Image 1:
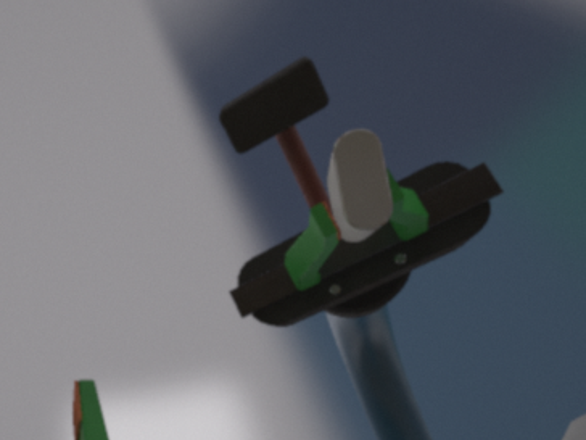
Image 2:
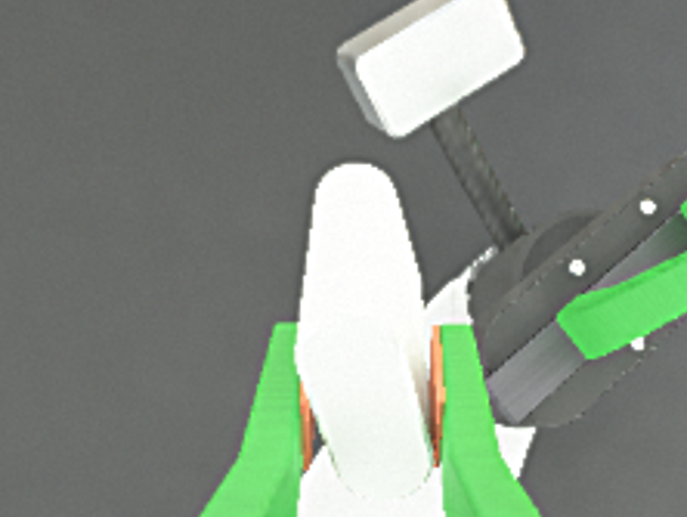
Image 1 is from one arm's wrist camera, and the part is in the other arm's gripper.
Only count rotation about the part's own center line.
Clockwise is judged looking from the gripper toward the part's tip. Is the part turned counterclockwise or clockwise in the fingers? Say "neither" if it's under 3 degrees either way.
counterclockwise
